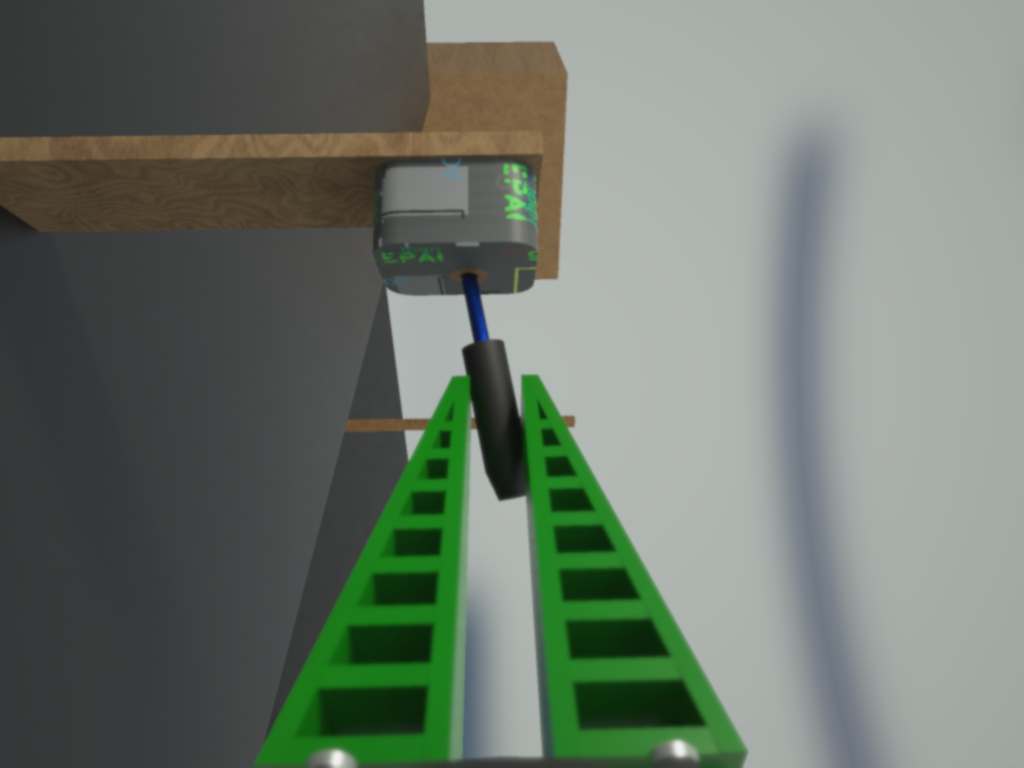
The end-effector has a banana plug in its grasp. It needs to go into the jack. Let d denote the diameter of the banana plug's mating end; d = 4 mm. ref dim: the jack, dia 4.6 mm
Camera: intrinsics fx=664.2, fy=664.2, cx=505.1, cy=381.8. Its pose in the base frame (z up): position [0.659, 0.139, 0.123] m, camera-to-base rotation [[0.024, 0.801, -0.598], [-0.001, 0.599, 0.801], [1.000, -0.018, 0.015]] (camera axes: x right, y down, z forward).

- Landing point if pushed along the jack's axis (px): (468, 275)
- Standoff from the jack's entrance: 0.4 mm
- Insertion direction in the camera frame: [-0.02, -0.97, 0.24]
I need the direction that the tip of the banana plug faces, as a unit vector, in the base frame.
[-0.90, -0.39, -0.18]
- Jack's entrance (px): (469, 276)
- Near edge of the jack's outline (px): (469, 272)
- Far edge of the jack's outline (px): (469, 279)
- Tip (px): (468, 277)
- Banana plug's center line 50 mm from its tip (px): (509, 478)
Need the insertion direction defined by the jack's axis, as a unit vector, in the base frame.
[-0.92, -0.39, 0.00]
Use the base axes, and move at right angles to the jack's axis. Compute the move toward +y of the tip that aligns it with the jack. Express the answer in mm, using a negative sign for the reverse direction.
0.2
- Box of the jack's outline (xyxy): [459, 272, 478, 279]
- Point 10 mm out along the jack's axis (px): (469, 314)
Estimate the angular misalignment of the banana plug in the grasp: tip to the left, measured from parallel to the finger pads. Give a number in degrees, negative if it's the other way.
10
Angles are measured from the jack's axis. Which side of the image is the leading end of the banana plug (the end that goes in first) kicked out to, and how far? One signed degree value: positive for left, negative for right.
10°
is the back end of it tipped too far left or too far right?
right
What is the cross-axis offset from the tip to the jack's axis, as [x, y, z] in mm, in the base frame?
[-0.1, 0.2, 0.0]
